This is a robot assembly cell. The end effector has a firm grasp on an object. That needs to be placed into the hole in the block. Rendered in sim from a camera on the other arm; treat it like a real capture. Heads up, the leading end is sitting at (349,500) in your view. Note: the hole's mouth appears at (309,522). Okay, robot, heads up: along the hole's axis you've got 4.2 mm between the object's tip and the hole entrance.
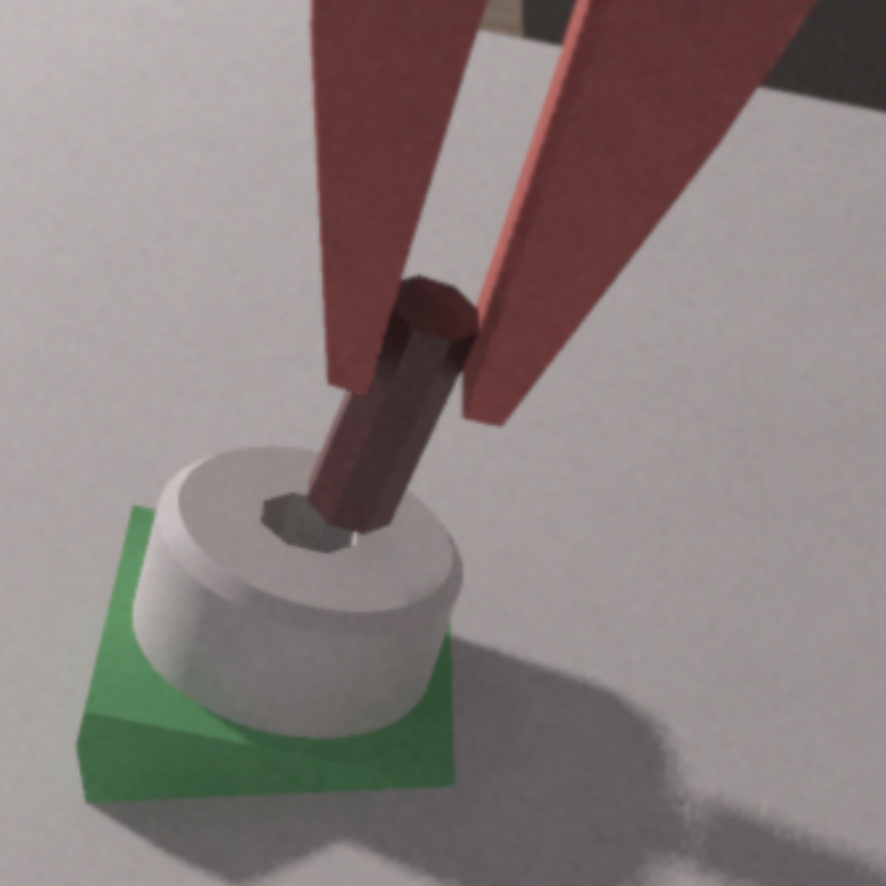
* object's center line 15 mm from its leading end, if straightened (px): (383,391)

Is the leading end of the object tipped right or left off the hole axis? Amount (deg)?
5.1° left

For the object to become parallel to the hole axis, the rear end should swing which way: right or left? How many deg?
5.1° left
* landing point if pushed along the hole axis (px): (341,529)

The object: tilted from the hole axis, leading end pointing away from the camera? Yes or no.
yes

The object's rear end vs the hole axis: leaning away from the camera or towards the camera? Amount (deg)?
9.1° towards
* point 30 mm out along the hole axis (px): (375,299)
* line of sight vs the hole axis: 57.4°
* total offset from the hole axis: 3.7 mm
